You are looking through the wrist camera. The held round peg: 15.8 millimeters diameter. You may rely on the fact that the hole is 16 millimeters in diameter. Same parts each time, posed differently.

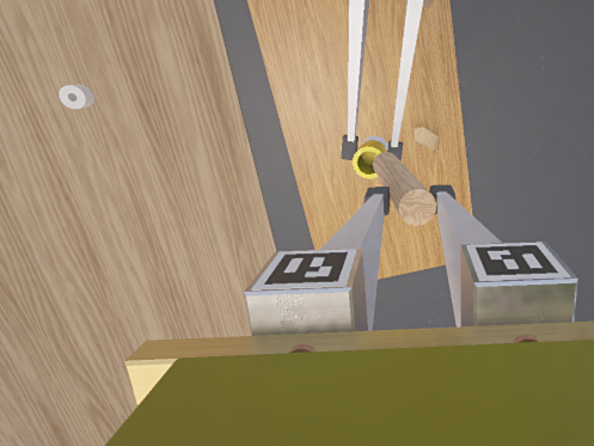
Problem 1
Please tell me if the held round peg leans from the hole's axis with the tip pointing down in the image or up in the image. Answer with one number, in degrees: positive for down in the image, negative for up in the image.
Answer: 0
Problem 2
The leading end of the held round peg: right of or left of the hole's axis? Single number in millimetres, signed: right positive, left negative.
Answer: 12.5
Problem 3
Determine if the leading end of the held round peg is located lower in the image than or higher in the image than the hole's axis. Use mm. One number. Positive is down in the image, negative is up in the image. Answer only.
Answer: -3.4
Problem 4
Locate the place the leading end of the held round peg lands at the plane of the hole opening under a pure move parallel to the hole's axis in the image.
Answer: (387, 157)

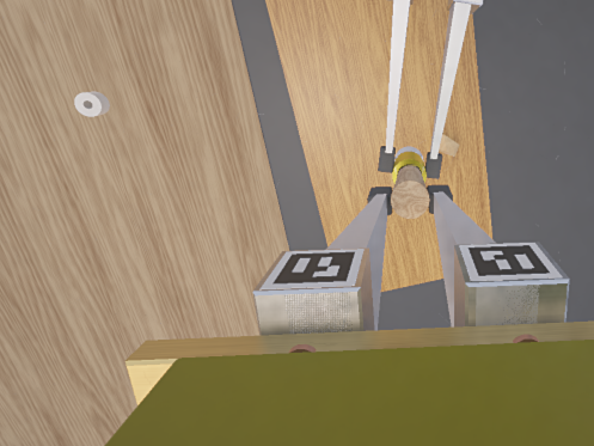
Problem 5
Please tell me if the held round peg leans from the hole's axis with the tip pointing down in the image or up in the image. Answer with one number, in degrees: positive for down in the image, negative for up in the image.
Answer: 7
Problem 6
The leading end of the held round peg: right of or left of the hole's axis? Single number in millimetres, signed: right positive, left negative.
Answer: 0.1
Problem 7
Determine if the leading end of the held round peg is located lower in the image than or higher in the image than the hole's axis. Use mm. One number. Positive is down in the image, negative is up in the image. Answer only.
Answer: -0.1
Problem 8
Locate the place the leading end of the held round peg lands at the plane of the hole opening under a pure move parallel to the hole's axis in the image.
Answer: (409, 175)

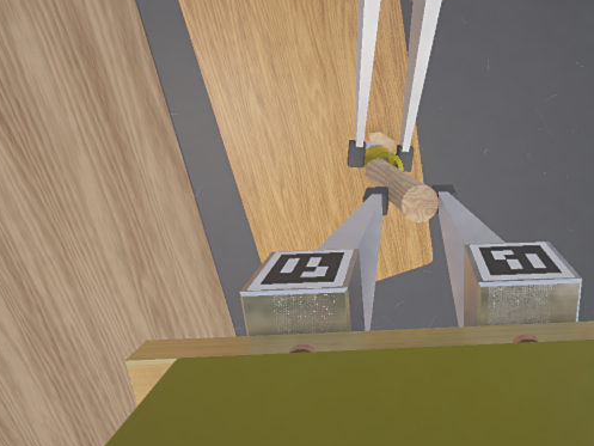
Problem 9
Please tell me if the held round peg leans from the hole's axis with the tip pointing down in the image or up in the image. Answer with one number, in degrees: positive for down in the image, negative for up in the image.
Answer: 3
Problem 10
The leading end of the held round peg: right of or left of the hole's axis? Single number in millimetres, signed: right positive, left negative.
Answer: -5.4
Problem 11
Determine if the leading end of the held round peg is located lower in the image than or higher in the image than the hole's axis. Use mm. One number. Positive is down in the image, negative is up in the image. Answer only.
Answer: 1.0
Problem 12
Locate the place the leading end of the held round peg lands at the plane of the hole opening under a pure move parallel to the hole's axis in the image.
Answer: (377, 171)

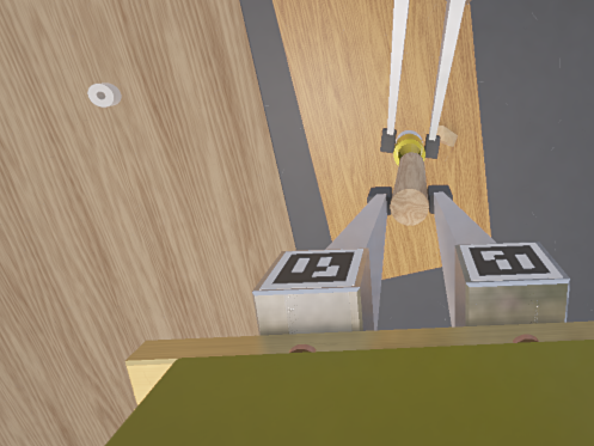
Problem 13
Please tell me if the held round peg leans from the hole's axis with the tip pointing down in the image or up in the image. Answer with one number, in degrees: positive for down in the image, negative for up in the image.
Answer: 0
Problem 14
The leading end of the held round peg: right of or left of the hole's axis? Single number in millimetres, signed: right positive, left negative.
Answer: 1.1
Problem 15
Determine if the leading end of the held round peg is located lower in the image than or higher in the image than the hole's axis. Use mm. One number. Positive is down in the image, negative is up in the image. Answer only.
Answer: 1.3
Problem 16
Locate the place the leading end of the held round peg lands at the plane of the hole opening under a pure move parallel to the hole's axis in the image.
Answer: (411, 156)

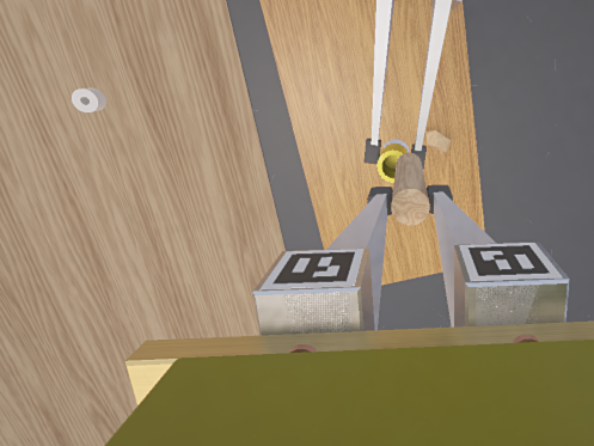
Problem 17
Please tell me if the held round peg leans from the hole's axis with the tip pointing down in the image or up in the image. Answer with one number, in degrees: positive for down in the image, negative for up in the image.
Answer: 0
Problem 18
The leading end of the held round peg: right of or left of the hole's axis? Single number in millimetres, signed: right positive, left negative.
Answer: 10.0
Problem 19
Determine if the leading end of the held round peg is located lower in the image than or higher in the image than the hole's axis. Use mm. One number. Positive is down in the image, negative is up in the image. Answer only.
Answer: -4.2
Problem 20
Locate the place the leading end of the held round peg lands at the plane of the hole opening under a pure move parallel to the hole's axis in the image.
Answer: (408, 160)

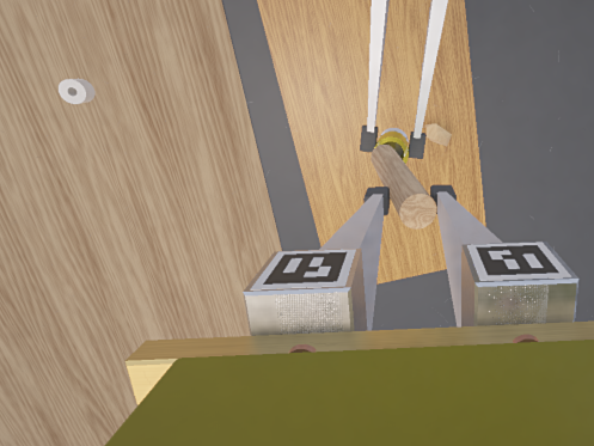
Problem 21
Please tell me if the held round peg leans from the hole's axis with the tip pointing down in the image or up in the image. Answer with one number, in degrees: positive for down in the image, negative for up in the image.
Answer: -5
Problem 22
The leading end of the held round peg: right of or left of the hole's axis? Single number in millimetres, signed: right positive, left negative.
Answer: -4.3
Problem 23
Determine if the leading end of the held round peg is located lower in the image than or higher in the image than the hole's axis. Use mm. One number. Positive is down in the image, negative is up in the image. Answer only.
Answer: 0.8
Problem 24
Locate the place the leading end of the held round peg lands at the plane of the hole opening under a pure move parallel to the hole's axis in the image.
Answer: (384, 155)

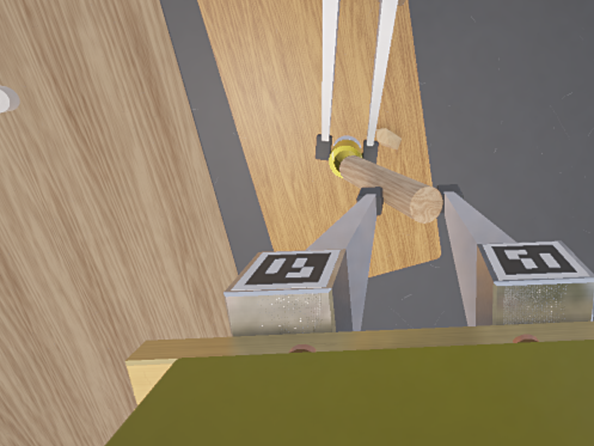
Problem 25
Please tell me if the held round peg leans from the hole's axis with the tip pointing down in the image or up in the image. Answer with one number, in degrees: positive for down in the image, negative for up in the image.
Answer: 0
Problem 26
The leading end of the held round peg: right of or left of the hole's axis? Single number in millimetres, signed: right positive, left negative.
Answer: 4.1
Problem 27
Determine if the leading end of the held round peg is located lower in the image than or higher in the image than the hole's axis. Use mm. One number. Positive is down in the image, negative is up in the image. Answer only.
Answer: -0.7
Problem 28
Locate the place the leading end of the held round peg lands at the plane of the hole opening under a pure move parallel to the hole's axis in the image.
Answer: (352, 161)

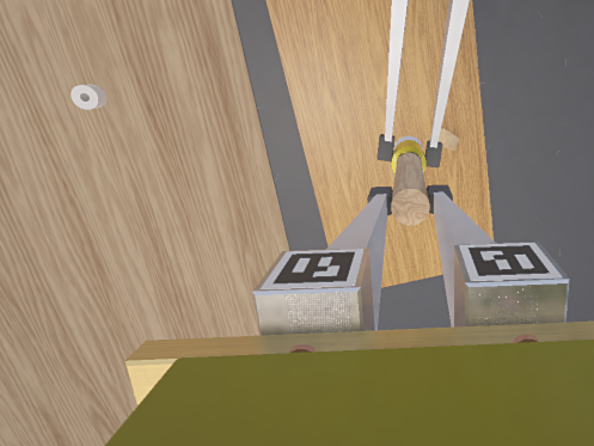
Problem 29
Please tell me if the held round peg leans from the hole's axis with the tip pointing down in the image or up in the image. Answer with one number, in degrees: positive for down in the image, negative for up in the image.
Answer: 0
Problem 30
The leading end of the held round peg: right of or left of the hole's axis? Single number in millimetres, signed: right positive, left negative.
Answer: 0.0
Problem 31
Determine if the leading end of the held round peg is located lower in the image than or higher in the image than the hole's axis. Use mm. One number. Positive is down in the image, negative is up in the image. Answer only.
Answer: 0.0
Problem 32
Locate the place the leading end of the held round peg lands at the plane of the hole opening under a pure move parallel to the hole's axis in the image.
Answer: (409, 164)
